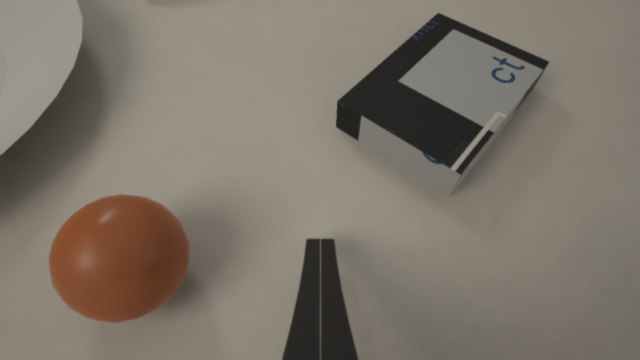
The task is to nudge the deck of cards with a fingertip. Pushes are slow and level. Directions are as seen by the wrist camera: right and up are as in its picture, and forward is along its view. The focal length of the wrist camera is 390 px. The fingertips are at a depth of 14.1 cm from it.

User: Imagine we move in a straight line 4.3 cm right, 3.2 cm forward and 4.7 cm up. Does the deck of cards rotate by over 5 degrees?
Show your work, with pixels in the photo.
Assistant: The push goes from (320, 242) to (418, 123).
In the photo, it goes mostly up.
The center of mass is at (442, 94).
The push's line passes through the center of mass.
Pushing up, through the center of mass, slides it with almost no turn.
Answer: No.
